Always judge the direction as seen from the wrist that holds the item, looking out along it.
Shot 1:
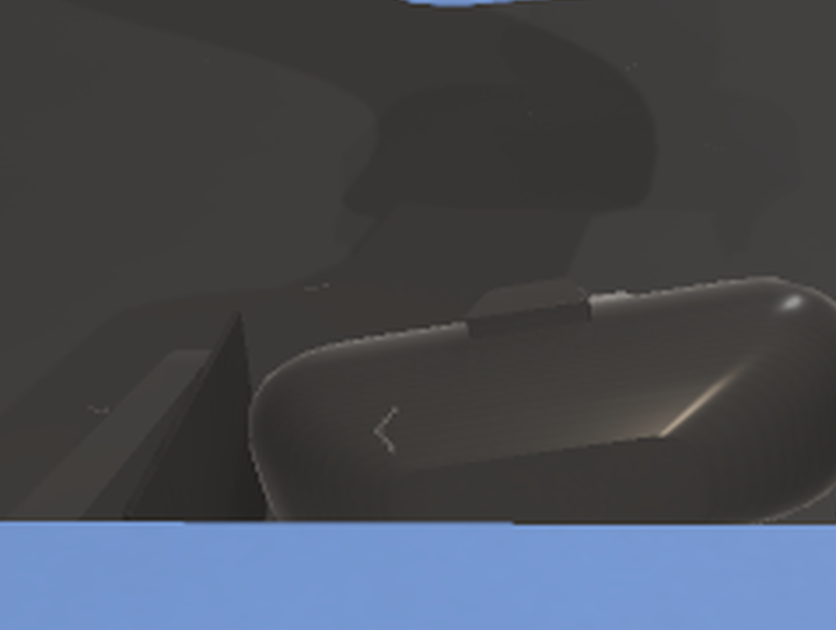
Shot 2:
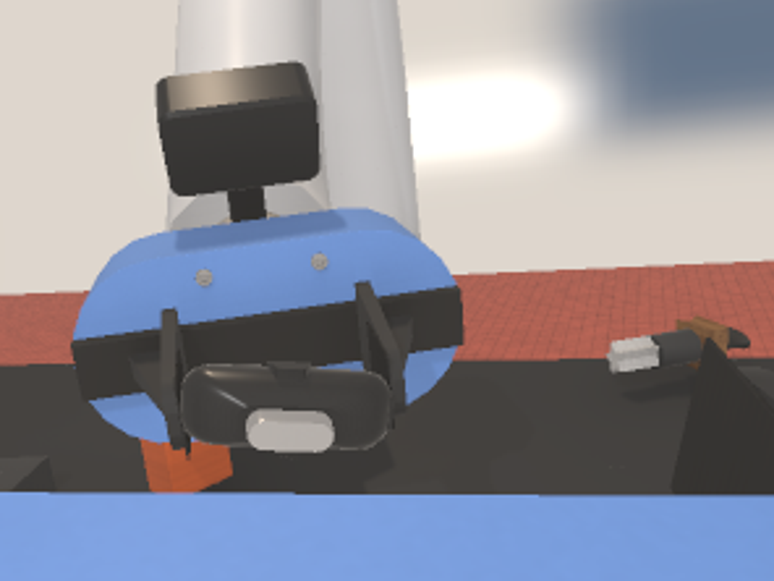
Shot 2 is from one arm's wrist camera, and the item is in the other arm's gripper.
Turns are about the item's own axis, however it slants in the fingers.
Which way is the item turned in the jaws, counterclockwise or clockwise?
Counterclockwise

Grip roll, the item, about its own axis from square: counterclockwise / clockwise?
Counterclockwise

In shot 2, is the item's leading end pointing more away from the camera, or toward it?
Toward
